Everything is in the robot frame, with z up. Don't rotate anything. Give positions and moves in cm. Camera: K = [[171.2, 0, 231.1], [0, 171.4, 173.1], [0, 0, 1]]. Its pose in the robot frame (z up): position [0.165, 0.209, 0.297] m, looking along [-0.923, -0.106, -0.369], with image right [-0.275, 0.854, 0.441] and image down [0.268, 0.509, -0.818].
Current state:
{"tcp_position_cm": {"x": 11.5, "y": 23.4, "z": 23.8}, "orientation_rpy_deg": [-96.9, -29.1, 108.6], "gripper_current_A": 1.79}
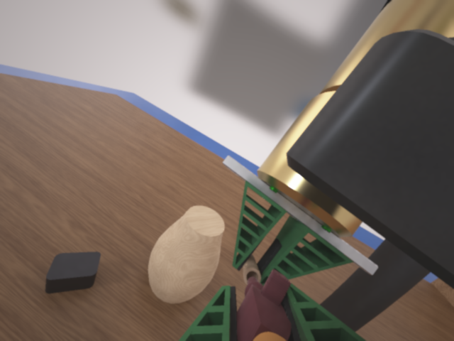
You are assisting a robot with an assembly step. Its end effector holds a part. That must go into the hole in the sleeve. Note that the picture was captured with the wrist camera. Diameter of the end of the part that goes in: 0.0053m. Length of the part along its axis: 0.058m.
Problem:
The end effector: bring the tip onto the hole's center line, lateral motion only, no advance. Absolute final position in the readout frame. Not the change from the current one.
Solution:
{"x": 11.5, "y": 23.4, "z": 23.8}
